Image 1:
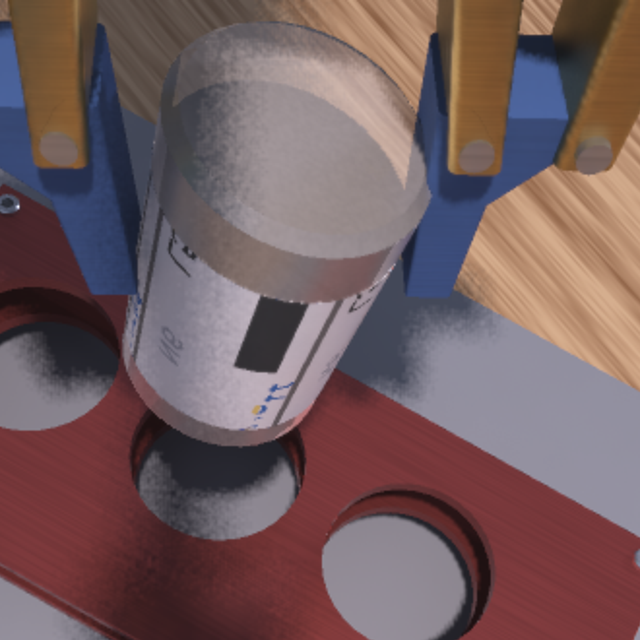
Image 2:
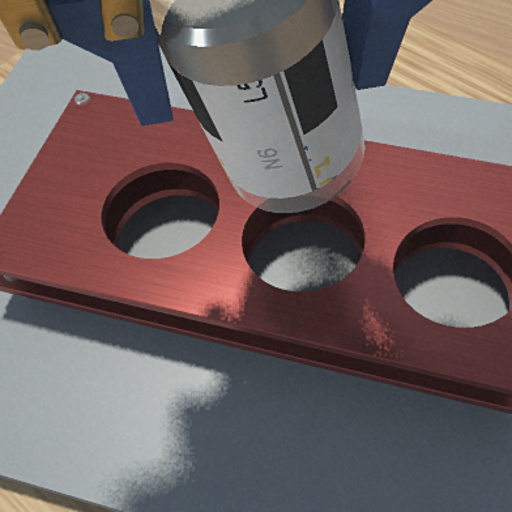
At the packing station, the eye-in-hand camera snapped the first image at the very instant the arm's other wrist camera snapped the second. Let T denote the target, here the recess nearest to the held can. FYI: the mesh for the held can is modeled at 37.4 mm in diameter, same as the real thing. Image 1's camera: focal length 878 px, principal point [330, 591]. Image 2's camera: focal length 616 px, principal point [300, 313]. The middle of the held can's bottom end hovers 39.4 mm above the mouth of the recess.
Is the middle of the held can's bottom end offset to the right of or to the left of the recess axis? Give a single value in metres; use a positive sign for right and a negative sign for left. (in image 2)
-0.0001

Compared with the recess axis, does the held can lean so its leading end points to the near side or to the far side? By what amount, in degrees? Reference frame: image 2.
Far side, 2°

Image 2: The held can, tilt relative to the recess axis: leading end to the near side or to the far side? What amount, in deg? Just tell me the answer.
Far side, 2°

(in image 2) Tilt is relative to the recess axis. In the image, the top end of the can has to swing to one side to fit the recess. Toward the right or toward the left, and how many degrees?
Toward the right, 10°

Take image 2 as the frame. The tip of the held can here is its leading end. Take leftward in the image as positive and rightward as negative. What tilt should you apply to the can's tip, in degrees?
10°

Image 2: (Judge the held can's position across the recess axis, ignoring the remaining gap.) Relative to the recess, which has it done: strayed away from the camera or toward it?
toward

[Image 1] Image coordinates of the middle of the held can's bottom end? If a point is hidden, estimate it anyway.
[222, 361]

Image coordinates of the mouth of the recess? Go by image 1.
[218, 457]

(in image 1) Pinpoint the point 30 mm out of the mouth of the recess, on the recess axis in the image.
[220, 392]

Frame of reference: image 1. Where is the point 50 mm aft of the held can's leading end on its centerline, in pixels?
[292, 168]

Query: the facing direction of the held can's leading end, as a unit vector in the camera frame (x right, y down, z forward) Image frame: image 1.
[-0.30, 0.29, 0.91]

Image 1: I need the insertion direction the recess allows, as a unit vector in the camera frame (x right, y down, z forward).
[-0.13, 0.29, 0.95]

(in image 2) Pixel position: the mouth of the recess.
[303, 237]

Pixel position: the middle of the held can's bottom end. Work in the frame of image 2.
[296, 158]

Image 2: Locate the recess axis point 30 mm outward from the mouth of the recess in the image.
[298, 177]

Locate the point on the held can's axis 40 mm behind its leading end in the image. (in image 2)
[255, 39]

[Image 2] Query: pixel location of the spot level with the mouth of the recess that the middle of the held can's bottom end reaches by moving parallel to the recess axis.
[302, 241]

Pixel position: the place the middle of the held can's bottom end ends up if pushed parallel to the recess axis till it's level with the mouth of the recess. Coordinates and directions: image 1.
[220, 452]

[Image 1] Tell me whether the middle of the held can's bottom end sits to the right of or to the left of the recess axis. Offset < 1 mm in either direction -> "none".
none
